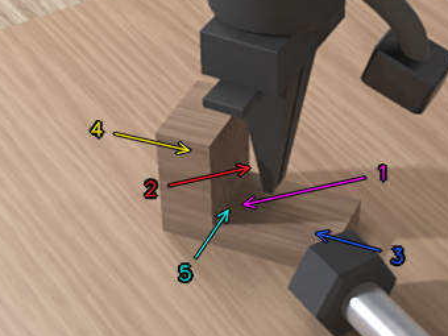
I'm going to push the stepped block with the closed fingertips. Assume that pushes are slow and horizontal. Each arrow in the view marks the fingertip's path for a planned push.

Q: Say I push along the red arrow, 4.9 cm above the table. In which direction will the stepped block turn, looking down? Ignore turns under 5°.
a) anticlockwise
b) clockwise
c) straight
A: a
